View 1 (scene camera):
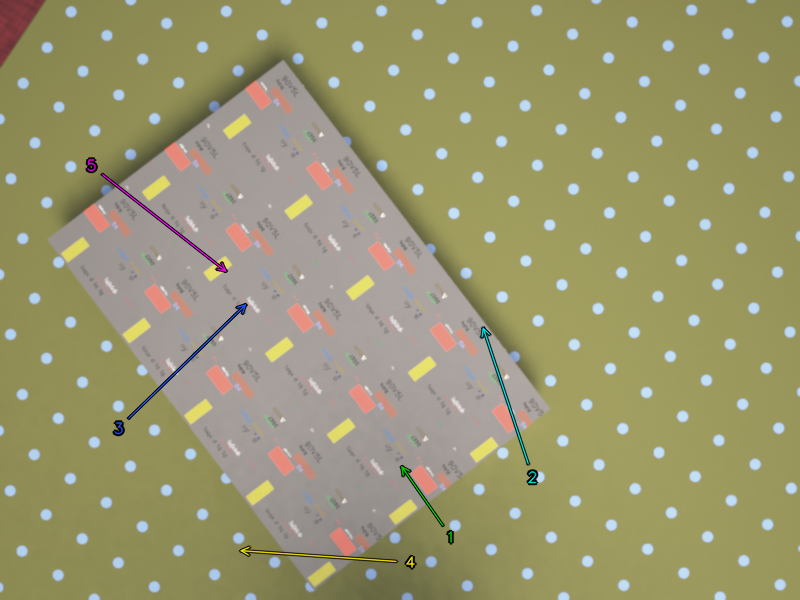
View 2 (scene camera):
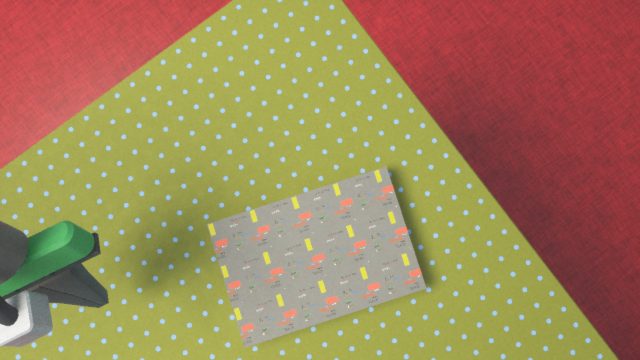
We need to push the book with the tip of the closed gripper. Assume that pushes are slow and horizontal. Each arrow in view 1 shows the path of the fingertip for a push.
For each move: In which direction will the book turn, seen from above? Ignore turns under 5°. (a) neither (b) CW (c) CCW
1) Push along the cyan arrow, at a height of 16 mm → c
